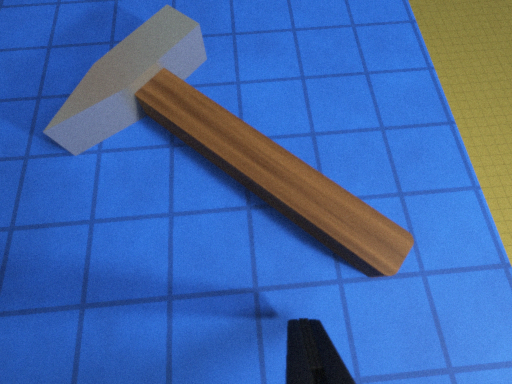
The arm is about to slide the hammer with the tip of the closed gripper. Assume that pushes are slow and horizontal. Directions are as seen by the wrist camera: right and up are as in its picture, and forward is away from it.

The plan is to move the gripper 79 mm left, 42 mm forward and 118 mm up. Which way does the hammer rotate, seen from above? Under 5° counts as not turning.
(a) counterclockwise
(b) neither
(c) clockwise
a

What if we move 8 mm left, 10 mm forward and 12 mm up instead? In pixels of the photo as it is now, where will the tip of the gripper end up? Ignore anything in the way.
(285, 295)

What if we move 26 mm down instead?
(303, 377)
